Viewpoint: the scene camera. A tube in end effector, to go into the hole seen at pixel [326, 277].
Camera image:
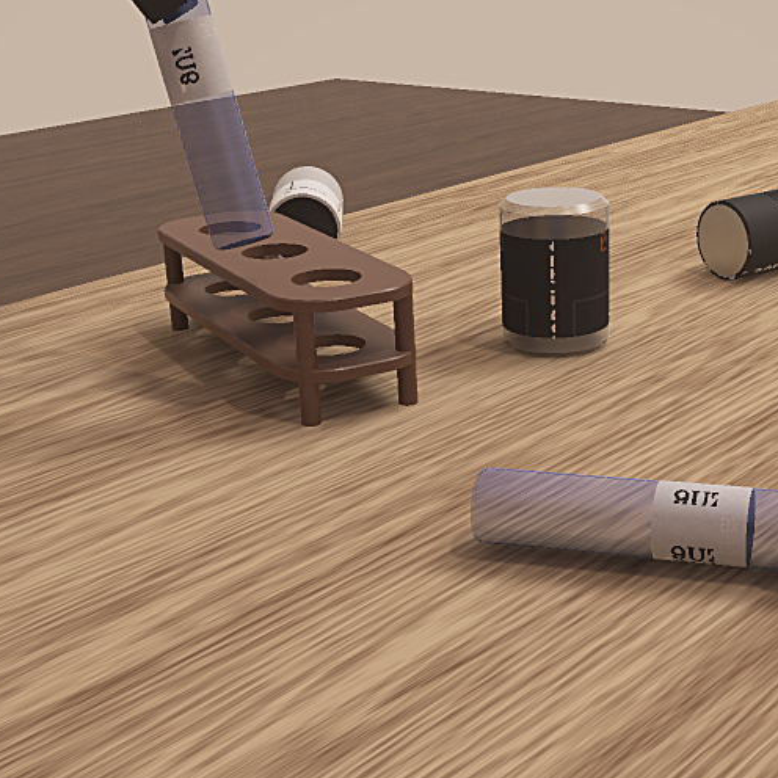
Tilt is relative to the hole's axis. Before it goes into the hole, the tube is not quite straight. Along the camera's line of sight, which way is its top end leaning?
Away from the camera
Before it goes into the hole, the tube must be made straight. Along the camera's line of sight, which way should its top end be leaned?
Toward the camera
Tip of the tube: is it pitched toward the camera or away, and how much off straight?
Toward, 7°
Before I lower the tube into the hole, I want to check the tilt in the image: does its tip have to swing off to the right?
No
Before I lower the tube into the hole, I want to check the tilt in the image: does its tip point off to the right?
Yes
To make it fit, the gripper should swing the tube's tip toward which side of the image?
Left
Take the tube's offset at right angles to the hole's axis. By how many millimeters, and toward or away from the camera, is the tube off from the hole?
5.2 mm toward the camera.
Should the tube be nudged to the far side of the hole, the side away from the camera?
Yes
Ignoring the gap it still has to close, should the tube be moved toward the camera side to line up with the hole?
No
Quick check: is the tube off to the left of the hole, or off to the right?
It's off to the left.
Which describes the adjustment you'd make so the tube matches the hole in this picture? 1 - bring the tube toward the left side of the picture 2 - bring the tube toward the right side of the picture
2
